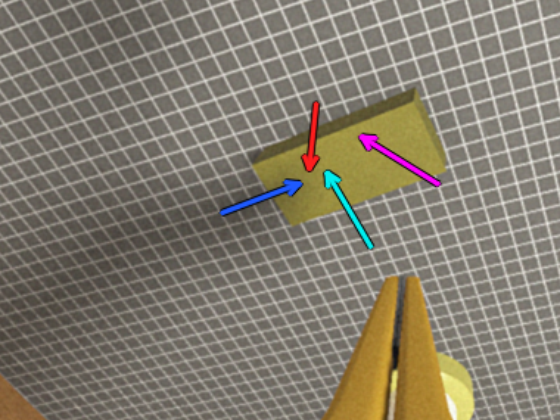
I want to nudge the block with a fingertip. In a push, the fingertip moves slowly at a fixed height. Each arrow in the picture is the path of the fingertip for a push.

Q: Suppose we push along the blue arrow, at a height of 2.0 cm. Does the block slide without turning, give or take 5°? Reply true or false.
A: true
